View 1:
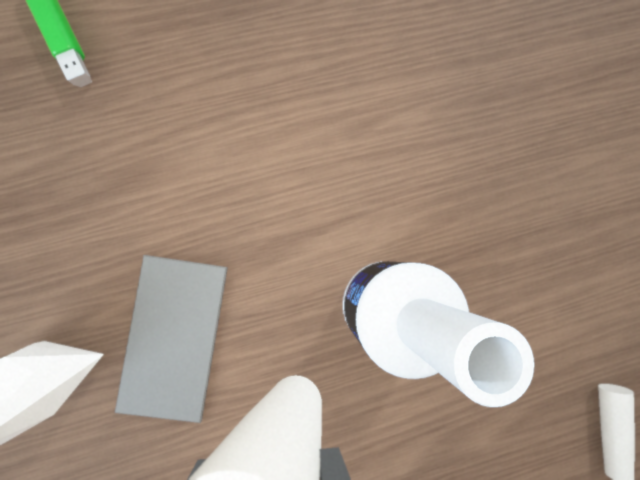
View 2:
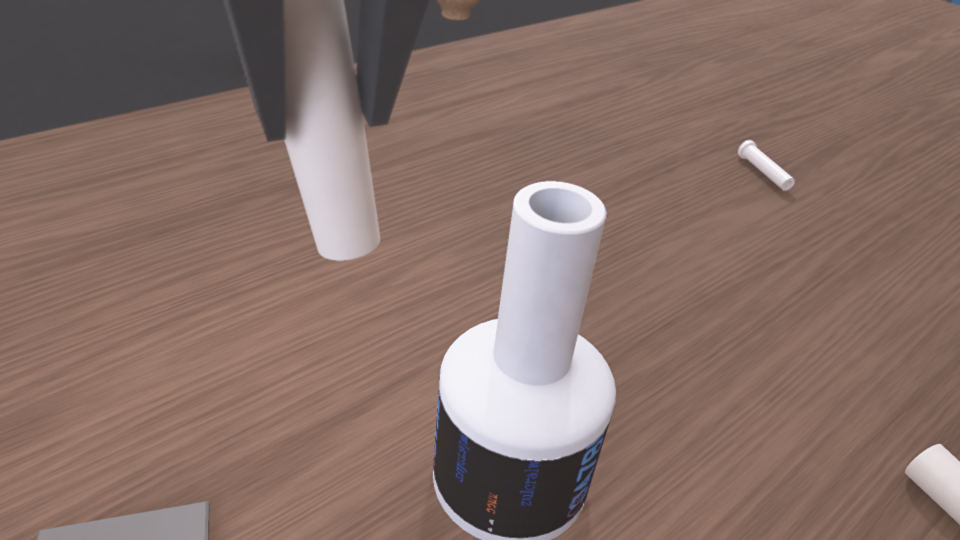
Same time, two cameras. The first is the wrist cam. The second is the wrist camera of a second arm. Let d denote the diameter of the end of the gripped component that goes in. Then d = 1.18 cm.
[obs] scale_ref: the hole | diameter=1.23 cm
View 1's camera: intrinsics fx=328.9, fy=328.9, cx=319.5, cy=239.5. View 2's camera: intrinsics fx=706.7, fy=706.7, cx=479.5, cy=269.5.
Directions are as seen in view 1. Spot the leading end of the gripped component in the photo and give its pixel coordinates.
[295, 403]
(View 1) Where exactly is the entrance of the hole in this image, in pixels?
[495, 365]
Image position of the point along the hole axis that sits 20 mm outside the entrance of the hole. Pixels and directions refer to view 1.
[573, 408]
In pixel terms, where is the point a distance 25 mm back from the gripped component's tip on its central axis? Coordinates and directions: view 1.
[269, 466]
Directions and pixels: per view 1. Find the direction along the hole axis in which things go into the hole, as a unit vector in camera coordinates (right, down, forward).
[-0.07, 0.05, 1.00]
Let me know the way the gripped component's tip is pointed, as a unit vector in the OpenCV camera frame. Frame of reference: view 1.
[0.05, 0.19, 0.98]
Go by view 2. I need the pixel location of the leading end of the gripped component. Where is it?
[349, 243]
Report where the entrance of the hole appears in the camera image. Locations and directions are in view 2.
[560, 205]
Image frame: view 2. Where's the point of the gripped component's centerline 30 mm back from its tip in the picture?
[308, 58]
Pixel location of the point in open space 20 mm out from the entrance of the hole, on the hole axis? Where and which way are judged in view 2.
[578, 109]
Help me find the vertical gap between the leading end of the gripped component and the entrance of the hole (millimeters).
3.9 mm
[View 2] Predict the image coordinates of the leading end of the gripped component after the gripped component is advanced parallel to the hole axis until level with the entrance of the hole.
[349, 262]
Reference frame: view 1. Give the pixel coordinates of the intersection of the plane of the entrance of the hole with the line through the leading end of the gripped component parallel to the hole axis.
[295, 394]
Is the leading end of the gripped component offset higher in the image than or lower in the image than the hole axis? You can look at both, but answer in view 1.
Lower
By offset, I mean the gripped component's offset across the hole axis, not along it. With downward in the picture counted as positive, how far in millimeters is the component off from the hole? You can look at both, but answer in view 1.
+5.0 mm
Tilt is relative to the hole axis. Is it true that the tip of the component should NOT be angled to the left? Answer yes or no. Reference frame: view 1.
no
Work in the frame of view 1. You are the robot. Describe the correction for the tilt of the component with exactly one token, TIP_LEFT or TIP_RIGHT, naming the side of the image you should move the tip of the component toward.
TIP_LEFT
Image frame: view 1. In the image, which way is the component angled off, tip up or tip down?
Tip down
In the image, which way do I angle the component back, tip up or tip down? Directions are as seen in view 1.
Tip up
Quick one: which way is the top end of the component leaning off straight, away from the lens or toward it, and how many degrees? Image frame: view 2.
Away from the lens, 5°
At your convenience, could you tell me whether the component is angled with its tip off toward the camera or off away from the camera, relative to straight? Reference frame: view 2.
Toward
